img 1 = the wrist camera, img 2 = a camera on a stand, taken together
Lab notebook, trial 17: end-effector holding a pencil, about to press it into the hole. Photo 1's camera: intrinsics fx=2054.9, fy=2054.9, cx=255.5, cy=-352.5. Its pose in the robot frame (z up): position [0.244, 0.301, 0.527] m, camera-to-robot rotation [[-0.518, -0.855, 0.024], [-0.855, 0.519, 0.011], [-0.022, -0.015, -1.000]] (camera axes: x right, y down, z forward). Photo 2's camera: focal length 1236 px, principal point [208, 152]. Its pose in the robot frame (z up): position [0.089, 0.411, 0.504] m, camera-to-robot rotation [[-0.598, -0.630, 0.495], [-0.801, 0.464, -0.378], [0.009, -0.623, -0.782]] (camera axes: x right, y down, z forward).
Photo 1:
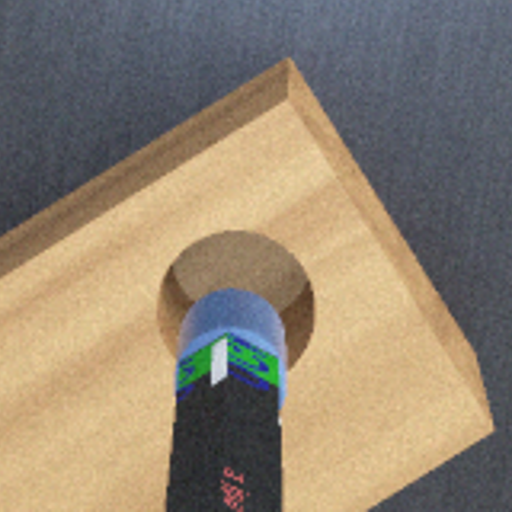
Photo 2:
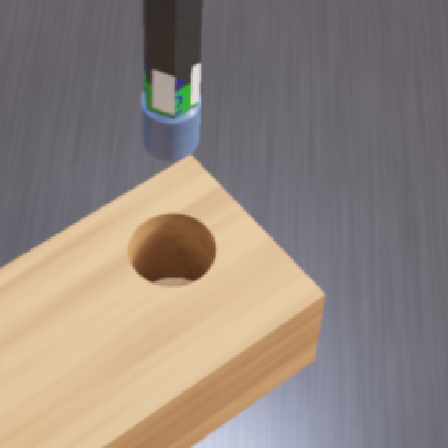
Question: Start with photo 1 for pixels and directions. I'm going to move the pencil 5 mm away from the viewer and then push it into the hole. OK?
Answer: Yes. It's already straight, so go ahead.
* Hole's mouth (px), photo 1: [236, 310]
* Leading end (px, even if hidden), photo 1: [231, 337]
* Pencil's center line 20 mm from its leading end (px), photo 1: [228, 425]
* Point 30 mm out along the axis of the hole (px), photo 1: [225, 416]
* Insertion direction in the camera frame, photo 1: [0.02, 0.02, 1.00]
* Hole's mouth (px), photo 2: [172, 249]
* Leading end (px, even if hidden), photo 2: [170, 141]
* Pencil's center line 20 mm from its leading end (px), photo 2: [171, 63]
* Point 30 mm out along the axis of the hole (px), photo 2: [169, 144]
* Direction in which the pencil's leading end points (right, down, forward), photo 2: [-0.03, 0.60, 0.80]
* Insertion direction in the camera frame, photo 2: [-0.01, 0.62, 0.78]
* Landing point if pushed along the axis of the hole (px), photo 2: [172, 226]
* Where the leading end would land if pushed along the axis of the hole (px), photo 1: [240, 260]
